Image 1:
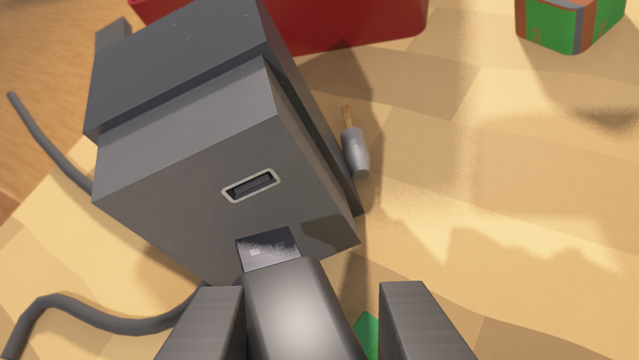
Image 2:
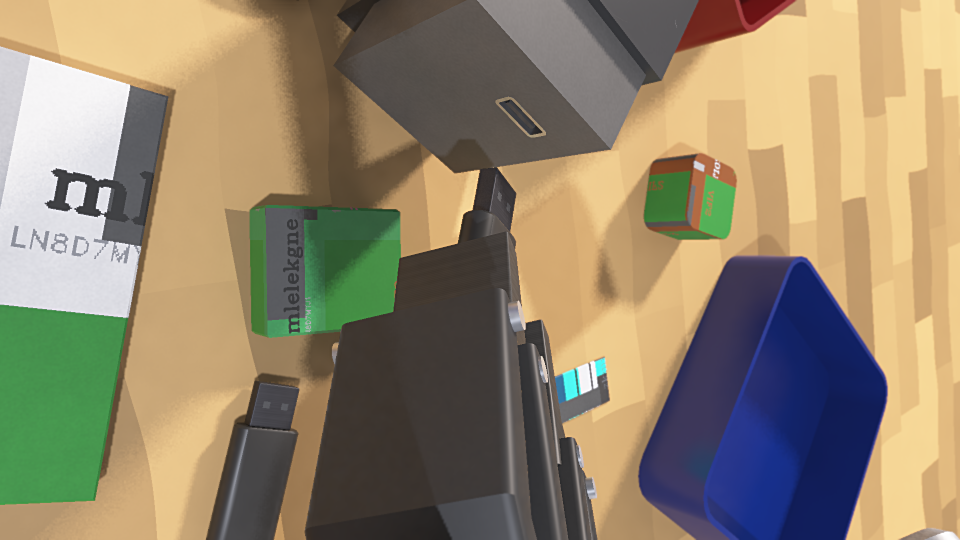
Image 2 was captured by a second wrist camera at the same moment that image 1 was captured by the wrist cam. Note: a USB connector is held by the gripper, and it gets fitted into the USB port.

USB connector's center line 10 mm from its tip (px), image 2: [492, 219]
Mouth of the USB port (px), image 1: [251, 185]
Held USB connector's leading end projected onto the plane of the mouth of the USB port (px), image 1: [251, 178]
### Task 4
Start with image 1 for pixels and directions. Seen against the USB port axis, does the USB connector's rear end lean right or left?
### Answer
Right
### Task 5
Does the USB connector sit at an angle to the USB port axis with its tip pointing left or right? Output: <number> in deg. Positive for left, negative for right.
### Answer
6
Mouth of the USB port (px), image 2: [521, 117]
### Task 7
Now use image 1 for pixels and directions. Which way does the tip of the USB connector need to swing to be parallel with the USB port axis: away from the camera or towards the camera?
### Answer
Towards
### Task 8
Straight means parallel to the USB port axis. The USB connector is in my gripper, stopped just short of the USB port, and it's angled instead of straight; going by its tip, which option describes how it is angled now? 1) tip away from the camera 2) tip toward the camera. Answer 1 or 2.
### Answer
1
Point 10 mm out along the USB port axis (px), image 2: [503, 150]
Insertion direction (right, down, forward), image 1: [-0.23, -0.73, 0.64]
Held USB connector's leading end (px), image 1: [262, 239]
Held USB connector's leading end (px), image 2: [498, 180]
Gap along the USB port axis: 18 mm
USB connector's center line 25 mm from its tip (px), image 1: [294, 328]
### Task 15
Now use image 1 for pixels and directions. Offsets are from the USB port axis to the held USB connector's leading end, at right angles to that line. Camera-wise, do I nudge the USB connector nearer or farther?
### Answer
farther
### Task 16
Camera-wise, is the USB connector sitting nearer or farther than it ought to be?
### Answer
nearer
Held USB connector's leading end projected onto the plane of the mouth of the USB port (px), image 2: [530, 119]
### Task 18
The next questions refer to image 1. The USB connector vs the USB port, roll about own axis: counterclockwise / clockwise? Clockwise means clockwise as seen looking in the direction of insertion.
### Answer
Clockwise
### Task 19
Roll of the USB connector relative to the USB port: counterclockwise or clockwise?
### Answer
Clockwise
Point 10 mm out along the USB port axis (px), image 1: [256, 217]
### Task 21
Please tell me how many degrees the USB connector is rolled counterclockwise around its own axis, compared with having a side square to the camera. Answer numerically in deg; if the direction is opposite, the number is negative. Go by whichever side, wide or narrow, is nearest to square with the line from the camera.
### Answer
-8
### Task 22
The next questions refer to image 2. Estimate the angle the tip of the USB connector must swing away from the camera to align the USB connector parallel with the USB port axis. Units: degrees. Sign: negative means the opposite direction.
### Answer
-5
